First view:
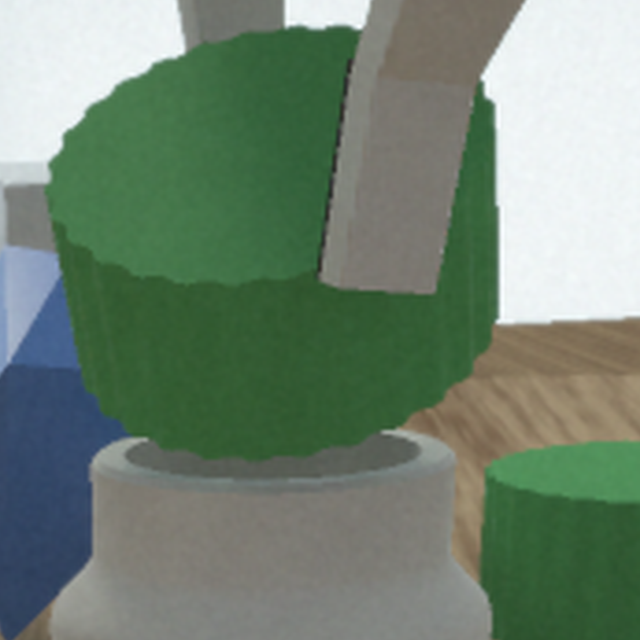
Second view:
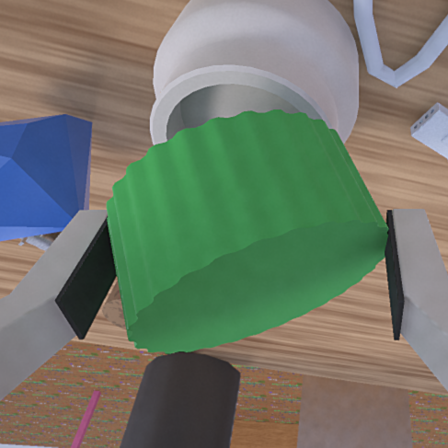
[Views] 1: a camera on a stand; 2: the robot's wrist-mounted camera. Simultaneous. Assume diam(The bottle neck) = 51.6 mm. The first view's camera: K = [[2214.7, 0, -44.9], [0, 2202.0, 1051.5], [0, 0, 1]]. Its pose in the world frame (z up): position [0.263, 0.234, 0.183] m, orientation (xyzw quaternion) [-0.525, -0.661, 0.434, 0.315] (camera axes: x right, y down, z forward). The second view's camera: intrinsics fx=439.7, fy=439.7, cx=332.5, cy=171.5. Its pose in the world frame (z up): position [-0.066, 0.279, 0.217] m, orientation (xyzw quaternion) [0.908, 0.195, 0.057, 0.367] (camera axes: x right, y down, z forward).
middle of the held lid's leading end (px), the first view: x=285, y=324
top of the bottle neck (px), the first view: x=272, y=451
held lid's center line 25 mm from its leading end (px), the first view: x=267, y=163
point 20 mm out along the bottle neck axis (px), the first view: x=275, y=305
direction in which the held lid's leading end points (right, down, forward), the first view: [0.21, 0.59, 0.78]
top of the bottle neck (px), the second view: x=243, y=149
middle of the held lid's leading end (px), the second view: x=236, y=192
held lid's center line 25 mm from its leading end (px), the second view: x=269, y=284
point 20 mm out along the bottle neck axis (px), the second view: x=228, y=202
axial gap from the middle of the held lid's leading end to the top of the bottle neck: 17.5 mm
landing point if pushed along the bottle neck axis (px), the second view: x=249, y=146
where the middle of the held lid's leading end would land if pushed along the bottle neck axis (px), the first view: x=282, y=452

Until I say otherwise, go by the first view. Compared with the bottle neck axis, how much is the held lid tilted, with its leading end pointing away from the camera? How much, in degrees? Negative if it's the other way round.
+28.7

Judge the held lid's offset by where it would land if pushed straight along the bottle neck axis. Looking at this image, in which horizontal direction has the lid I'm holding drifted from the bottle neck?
To the right.

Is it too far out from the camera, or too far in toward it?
Too far in toward the camera, 1.3 mm.

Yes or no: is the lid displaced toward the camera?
Yes

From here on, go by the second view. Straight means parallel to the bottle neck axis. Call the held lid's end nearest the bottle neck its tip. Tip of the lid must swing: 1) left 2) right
2

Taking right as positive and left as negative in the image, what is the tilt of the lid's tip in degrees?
-28.8°

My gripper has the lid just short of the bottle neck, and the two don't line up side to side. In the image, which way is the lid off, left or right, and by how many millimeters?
Right, 1.3 mm

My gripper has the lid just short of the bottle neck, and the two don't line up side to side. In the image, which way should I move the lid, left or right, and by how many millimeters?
Left, 1.3 mm
